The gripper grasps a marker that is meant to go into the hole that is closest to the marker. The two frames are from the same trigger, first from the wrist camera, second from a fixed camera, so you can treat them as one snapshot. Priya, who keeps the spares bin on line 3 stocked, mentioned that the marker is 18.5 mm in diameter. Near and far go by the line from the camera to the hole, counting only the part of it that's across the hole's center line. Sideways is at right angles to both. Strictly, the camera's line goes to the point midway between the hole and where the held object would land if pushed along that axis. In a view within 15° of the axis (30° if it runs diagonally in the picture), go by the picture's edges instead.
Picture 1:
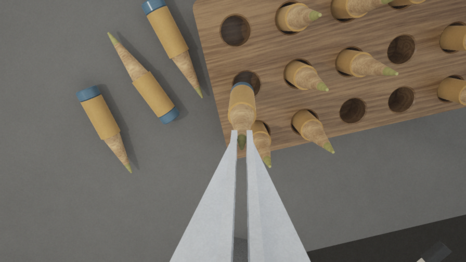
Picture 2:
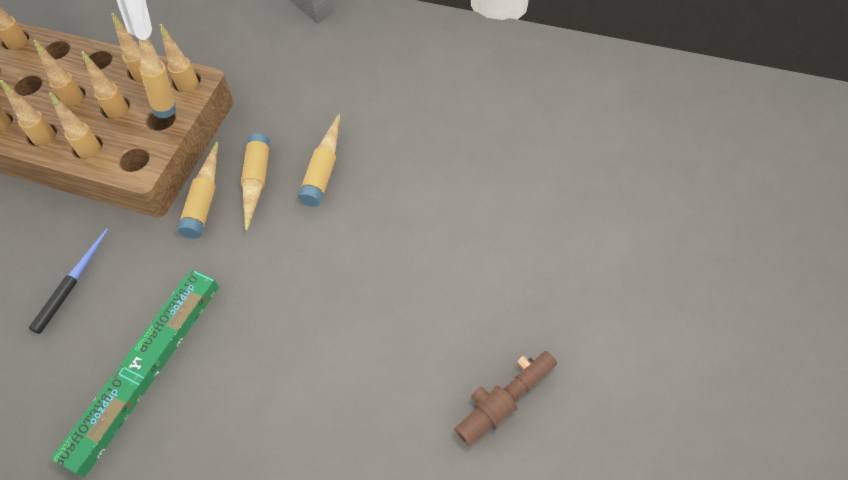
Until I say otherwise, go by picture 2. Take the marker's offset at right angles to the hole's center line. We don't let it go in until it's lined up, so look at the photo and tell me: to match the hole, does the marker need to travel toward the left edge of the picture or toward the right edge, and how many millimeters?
Toward the left edge, 5.5 mm
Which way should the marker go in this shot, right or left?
It should go left.
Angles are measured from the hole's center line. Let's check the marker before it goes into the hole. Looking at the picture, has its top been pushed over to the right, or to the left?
Right
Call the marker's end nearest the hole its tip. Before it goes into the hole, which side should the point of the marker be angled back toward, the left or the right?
It should be angled back toward the right.
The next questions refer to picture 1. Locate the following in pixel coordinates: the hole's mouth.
[246, 85]
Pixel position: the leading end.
[242, 92]
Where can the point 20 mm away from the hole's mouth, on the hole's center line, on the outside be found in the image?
[249, 90]
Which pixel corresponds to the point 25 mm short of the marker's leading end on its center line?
[242, 103]
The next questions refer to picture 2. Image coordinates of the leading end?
[164, 110]
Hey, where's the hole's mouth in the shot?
[160, 118]
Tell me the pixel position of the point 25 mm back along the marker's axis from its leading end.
[158, 88]
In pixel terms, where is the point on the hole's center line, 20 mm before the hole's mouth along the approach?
[152, 102]
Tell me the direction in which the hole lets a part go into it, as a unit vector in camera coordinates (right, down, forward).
[0.04, 0.52, 0.86]
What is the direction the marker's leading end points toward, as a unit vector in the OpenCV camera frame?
[-0.09, 0.54, 0.83]
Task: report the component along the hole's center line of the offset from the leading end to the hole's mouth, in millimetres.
9.0
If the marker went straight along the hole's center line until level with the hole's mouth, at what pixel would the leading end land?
[168, 117]
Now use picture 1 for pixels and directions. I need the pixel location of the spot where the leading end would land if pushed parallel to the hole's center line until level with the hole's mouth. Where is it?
[241, 90]
